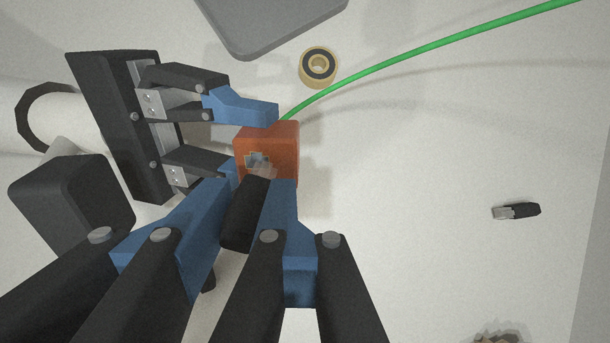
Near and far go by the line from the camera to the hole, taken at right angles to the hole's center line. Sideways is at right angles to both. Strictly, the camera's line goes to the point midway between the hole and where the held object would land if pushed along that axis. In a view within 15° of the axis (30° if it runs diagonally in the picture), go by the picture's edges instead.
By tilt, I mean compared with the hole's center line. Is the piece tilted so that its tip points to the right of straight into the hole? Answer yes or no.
yes

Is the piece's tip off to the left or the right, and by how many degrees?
The right, 2°

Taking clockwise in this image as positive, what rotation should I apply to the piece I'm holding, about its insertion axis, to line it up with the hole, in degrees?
-18°

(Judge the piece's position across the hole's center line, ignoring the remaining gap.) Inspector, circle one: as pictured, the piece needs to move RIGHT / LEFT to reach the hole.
Left

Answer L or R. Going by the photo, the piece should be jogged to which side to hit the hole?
L
